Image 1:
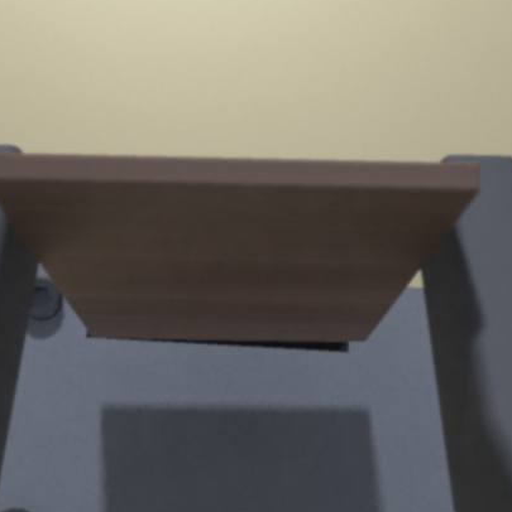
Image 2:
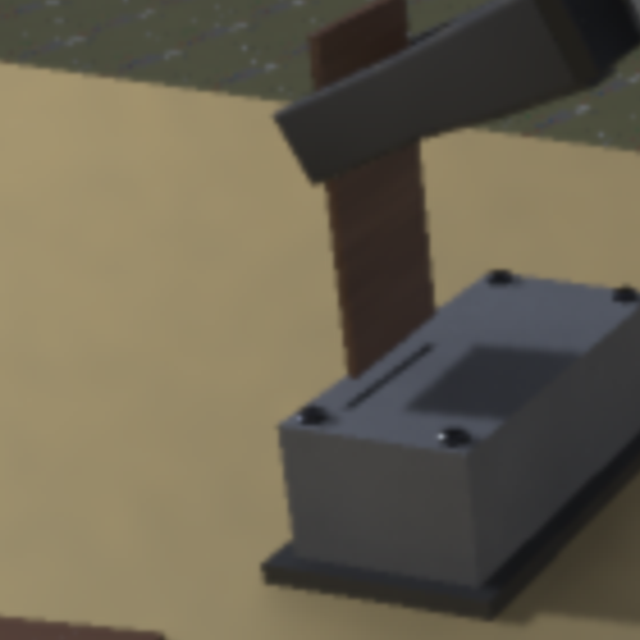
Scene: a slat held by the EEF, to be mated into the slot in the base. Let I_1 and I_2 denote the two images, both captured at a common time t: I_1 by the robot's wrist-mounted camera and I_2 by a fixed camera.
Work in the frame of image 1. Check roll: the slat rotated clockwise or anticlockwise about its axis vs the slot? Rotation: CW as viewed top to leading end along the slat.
anticlockwise

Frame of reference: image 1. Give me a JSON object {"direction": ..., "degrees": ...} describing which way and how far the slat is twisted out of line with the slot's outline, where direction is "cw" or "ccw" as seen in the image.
{"direction": "ccw", "degrees": 2.5}

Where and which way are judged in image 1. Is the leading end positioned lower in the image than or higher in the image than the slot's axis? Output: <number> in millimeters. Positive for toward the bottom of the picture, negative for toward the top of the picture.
0

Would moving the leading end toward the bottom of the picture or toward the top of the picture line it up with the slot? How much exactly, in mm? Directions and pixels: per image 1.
0 mm

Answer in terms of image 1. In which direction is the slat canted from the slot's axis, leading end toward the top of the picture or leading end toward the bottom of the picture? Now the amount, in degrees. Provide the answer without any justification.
0.0°

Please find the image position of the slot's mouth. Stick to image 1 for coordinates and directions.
(218, 336)

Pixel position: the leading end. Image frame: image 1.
(230, 332)

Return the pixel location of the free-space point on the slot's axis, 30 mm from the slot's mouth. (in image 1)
(216, 297)

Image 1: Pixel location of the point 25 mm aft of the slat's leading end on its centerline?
(230, 298)

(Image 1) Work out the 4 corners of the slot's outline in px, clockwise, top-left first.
(87, 320), (349, 335), (348, 352), (85, 337)

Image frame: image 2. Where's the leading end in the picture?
(393, 345)

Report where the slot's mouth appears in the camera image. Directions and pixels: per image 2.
(390, 375)

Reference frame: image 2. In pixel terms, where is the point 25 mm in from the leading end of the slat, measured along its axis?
(382, 242)

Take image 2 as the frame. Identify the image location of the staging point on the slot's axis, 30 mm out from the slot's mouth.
(377, 252)

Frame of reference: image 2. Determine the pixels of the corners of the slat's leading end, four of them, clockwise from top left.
(347, 378), (426, 314), (436, 315), (357, 379)

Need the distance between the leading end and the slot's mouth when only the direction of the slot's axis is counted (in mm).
7 mm

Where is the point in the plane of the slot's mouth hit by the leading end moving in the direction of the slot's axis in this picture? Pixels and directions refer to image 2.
(396, 373)

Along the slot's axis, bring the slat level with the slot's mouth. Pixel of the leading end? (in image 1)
(229, 339)

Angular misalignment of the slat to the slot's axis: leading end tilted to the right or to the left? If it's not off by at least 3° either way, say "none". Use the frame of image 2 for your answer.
none
